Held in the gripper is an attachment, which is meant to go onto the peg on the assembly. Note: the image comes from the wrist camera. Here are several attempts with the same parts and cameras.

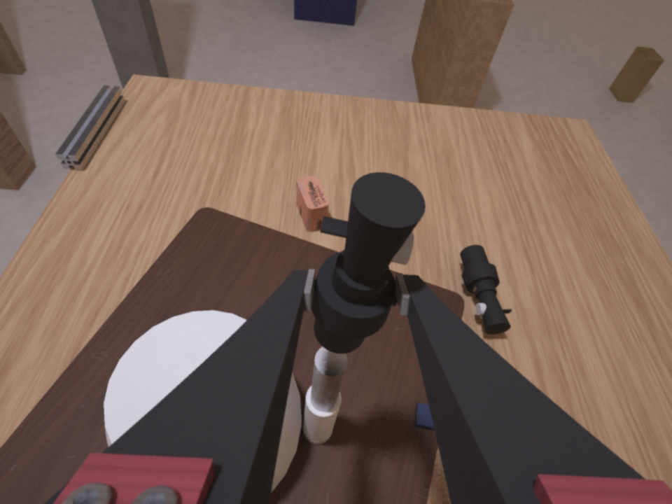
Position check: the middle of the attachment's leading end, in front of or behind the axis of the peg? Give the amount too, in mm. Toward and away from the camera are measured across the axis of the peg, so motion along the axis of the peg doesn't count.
Behind, 2.8 mm
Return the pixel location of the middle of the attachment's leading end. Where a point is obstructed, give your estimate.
(339, 329)
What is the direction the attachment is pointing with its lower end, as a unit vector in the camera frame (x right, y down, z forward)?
[-0.16, 0.60, 0.79]
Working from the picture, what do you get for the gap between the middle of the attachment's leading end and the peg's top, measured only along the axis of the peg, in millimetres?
28.0 mm

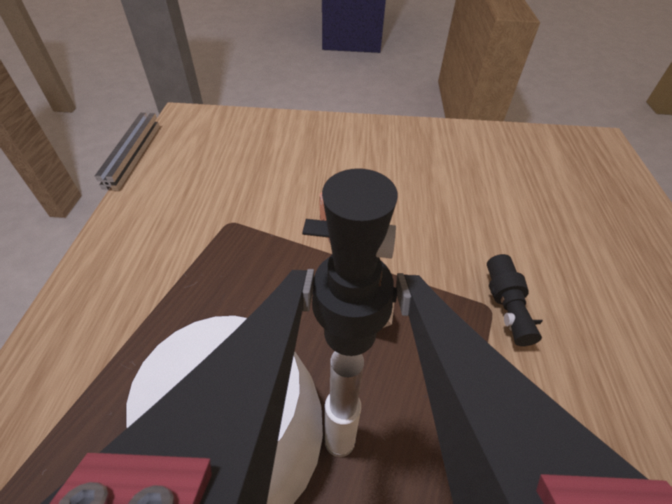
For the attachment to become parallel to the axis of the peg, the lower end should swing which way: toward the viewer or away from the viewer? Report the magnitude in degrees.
Toward, 2°
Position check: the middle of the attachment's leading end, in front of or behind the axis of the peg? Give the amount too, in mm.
Behind, 1.8 mm
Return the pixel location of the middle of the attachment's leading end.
(350, 331)
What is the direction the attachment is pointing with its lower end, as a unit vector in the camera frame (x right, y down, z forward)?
[-0.01, 0.63, 0.78]
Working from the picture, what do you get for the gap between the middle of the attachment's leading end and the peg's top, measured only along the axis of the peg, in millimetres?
25.2 mm

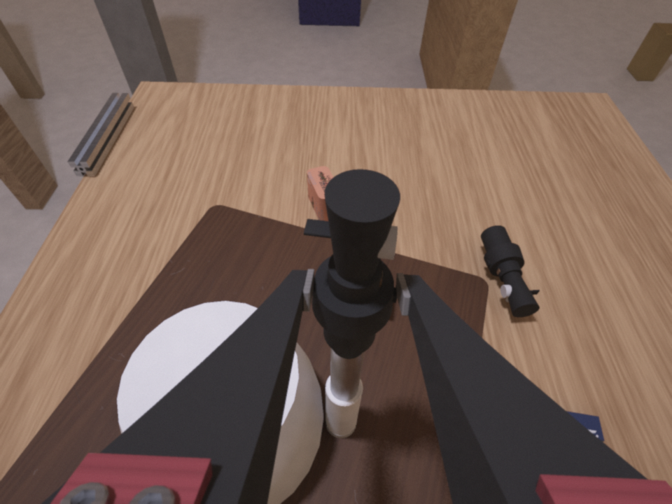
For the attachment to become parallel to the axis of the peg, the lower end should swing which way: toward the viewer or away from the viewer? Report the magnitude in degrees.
0°
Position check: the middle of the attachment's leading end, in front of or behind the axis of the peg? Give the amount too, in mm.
In front, 0.1 mm
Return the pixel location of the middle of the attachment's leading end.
(349, 331)
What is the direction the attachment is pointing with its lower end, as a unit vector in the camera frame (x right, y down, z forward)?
[-0.02, 0.62, 0.78]
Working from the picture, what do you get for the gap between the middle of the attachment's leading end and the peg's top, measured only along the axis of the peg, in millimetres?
11.2 mm

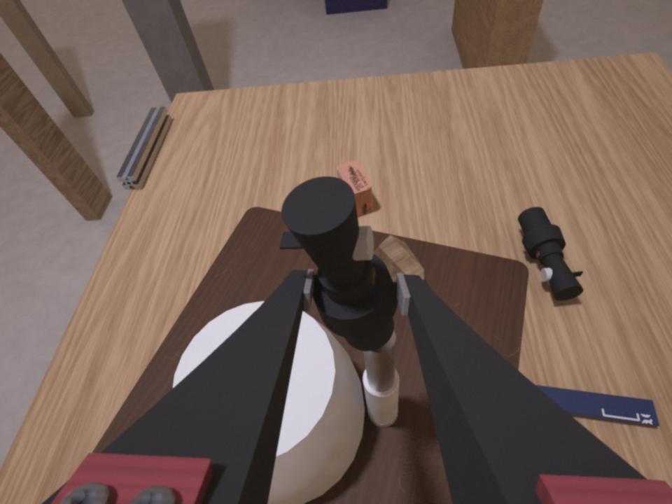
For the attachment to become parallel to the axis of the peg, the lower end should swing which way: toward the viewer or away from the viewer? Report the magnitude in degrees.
Toward, 1°
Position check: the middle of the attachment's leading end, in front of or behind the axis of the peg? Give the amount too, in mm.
In front, 2.7 mm
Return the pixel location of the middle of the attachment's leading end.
(368, 326)
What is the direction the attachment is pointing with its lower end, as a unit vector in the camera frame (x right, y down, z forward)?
[0.24, 0.56, 0.79]
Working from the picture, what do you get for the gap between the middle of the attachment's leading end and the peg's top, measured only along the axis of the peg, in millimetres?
17.0 mm

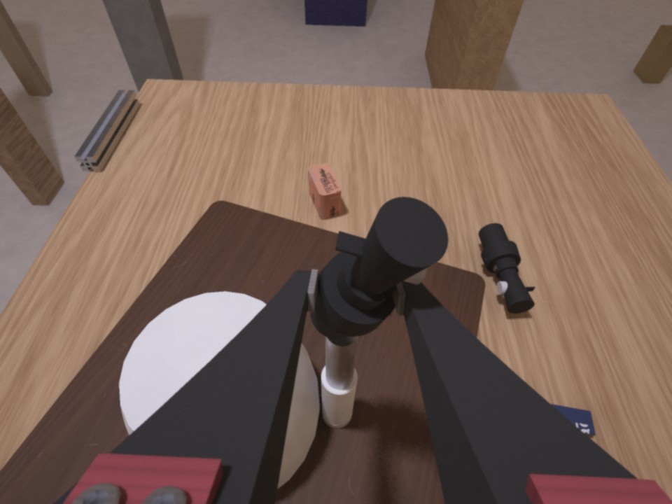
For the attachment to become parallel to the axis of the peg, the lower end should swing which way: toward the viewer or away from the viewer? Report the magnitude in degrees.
Toward, 13°
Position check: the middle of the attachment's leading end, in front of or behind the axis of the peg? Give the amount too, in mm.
Behind, 0.5 mm
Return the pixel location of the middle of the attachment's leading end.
(335, 313)
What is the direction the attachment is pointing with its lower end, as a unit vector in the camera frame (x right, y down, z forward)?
[-0.26, 0.41, 0.88]
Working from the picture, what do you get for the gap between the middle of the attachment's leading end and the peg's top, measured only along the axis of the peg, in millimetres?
15.1 mm

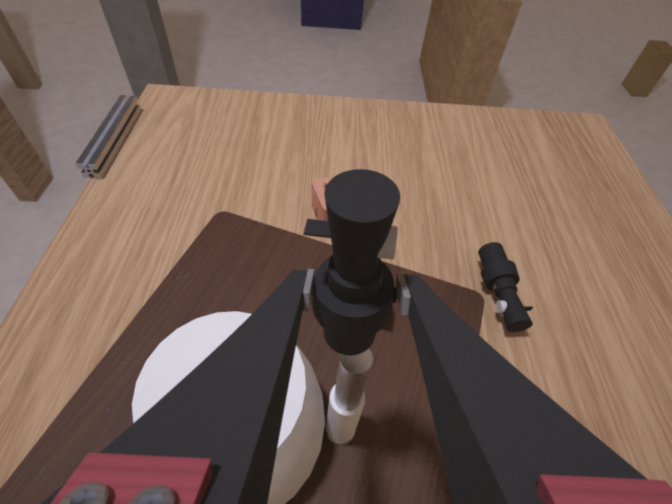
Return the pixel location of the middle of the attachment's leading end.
(349, 331)
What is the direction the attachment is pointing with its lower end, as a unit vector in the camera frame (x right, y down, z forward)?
[-0.02, 0.62, 0.78]
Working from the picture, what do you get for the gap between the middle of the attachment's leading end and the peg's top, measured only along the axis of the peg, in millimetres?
26.0 mm

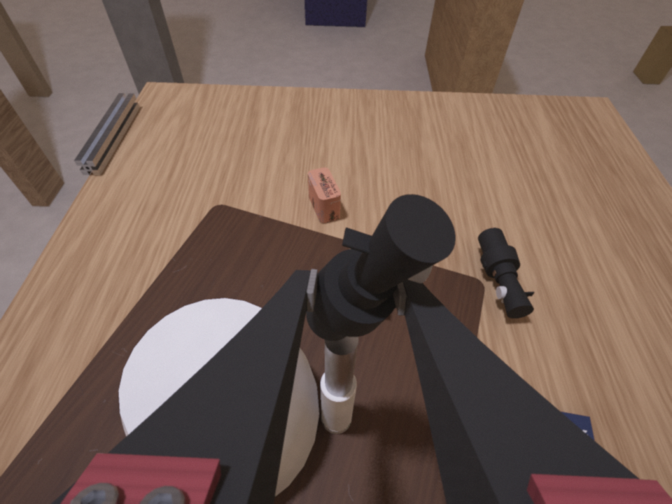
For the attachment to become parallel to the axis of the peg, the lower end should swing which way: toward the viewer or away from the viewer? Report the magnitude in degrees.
Toward, 11°
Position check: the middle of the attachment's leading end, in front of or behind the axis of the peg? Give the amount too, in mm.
Behind, 2.3 mm
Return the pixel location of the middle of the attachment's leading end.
(330, 315)
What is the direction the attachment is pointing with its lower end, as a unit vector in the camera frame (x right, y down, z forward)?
[-0.31, 0.43, 0.85]
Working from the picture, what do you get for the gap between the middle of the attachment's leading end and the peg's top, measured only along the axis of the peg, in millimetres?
18.4 mm

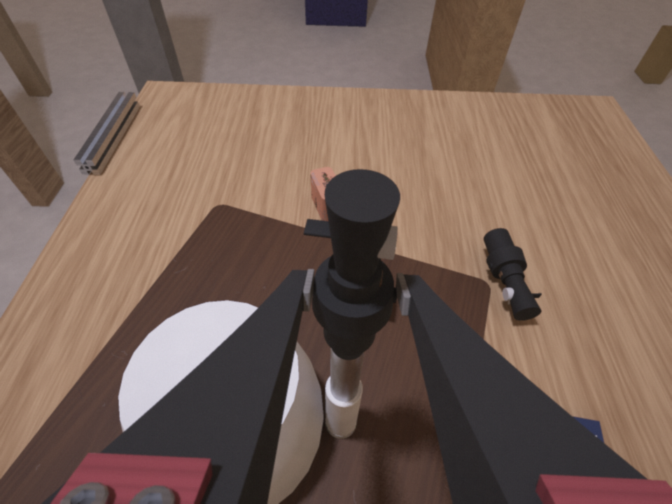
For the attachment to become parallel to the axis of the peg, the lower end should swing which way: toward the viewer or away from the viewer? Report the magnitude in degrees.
0°
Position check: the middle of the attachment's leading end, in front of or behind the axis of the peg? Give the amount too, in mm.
0.0 mm
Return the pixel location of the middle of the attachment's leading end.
(349, 331)
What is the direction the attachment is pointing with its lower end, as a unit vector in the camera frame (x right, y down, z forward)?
[-0.02, 0.62, 0.78]
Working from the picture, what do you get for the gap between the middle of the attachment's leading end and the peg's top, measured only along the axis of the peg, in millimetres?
12.3 mm
